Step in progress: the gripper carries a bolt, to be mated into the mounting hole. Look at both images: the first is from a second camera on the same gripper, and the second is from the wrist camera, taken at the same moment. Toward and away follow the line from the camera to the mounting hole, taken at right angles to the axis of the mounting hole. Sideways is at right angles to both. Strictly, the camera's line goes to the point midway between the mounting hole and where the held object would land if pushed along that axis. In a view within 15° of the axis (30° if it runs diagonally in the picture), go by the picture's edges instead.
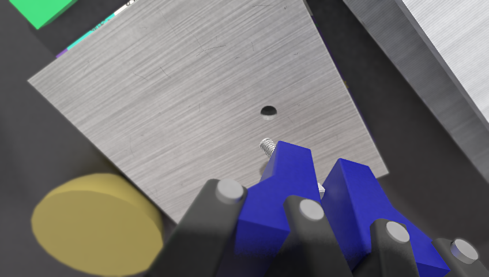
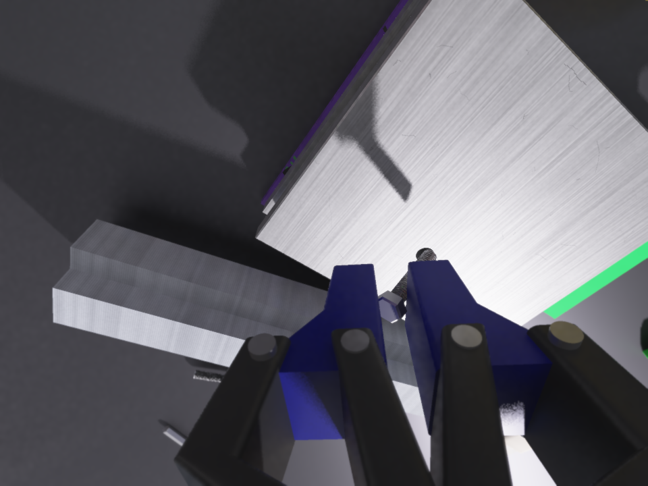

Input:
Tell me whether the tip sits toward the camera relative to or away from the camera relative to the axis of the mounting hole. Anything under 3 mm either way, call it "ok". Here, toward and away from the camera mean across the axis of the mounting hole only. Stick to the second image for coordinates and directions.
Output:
toward

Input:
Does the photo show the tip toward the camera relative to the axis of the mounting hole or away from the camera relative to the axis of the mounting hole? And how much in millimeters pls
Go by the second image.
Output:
toward, 5.6 mm

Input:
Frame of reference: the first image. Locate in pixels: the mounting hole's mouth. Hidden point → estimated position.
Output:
[268, 112]

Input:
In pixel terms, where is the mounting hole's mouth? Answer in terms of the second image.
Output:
[424, 254]

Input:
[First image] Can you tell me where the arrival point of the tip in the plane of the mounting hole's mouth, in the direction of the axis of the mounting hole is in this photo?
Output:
[264, 128]

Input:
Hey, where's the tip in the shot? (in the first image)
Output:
[264, 142]

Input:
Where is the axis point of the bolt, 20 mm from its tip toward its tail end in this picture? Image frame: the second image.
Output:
[393, 302]

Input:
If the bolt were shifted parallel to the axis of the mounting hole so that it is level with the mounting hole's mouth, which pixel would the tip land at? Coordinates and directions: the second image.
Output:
[423, 238]

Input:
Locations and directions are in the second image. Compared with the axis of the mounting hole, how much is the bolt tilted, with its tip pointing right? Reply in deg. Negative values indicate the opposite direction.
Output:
33

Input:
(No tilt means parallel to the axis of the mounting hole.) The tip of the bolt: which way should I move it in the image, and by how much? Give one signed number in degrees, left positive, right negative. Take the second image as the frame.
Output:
33°

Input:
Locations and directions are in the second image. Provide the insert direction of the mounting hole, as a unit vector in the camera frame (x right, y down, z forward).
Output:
[0.02, -0.58, 0.81]

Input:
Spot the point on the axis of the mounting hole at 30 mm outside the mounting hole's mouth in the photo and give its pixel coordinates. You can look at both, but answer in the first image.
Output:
[272, 177]

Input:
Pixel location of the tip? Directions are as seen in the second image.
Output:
[430, 256]

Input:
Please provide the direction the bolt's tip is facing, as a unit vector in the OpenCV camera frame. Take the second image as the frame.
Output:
[0.59, -0.50, 0.64]

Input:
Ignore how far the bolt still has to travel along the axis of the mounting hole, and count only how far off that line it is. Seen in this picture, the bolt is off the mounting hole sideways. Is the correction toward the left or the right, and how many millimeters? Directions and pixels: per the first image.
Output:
Toward the right, 1.6 mm

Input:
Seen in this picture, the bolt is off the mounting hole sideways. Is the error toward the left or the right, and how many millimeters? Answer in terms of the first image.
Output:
Toward the left, 1.6 mm

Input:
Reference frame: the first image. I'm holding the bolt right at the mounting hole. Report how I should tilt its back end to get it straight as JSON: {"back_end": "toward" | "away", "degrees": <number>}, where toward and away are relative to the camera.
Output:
{"back_end": "toward", "degrees": 15}

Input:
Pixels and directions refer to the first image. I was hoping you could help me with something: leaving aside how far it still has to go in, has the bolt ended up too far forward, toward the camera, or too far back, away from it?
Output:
back
